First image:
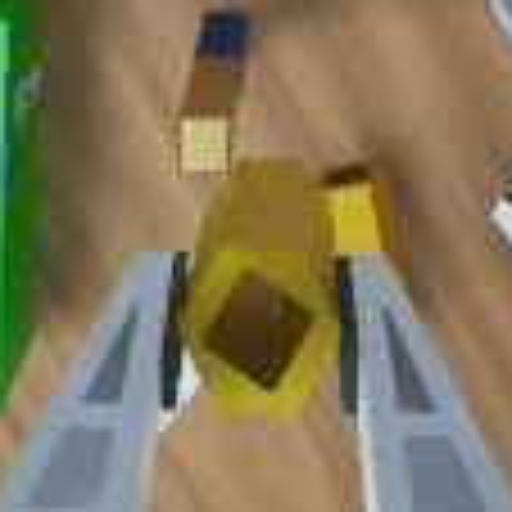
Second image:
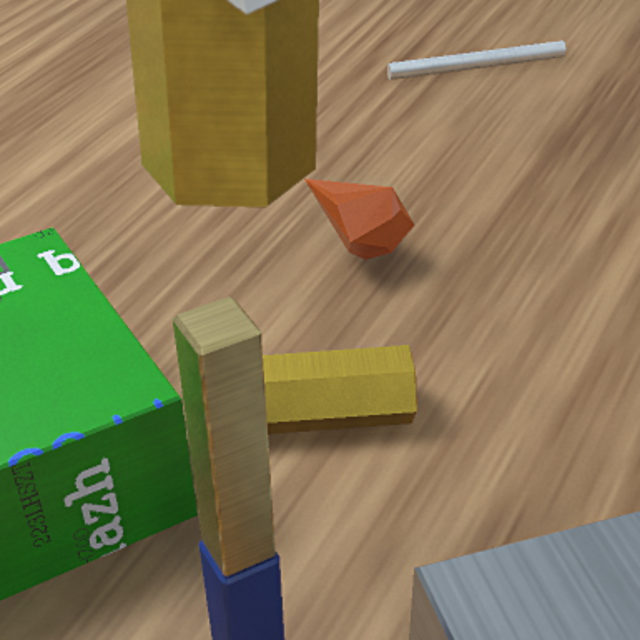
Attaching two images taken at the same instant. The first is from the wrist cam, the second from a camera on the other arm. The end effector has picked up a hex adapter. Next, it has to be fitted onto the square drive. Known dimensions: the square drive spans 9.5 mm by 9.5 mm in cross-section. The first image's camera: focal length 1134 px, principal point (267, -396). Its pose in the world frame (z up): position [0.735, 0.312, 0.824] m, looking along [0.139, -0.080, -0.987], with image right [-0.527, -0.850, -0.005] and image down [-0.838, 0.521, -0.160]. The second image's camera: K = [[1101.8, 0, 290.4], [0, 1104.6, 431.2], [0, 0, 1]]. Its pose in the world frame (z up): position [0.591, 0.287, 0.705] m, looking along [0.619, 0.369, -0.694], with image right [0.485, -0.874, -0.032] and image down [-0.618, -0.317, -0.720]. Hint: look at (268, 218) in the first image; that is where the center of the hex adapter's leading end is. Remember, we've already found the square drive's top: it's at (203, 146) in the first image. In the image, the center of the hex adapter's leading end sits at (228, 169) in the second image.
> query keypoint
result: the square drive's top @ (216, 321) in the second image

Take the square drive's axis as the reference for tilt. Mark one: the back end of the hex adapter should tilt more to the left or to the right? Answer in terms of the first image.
right

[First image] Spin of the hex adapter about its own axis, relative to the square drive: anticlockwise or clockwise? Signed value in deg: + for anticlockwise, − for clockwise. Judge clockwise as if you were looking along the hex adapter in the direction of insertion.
-31

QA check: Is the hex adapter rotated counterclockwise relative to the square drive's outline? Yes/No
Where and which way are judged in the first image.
No

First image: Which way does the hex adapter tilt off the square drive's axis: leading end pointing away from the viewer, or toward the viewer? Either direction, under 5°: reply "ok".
ok

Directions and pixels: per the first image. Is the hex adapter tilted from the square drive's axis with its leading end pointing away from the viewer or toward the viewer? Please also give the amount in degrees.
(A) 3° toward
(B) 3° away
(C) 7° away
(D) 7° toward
B

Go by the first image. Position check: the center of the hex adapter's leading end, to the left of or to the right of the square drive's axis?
Right

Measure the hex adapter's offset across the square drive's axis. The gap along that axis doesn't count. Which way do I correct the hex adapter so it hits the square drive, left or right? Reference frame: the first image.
left

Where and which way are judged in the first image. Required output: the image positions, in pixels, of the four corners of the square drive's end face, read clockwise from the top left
(181, 121), (227, 122), (226, 171), (180, 170)

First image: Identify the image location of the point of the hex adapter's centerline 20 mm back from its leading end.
(264, 266)

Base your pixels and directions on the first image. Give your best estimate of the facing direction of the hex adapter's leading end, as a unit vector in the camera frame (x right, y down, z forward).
[0.03, 0.21, 0.98]

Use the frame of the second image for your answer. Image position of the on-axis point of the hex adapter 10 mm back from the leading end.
(225, 82)

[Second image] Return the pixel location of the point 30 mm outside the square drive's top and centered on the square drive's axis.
(195, 118)

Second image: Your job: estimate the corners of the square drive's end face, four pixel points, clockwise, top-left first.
(176, 314), (229, 296), (255, 327), (201, 347)

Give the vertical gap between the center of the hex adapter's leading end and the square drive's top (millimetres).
30

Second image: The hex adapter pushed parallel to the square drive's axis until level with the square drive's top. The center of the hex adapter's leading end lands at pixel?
(244, 372)

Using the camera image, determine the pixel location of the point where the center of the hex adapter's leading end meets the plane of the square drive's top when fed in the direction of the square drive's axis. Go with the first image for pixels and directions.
(269, 155)

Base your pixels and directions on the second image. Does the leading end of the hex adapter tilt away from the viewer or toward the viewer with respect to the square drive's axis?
Toward

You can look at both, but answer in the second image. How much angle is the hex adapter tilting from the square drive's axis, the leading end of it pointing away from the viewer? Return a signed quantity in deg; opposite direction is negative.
-2
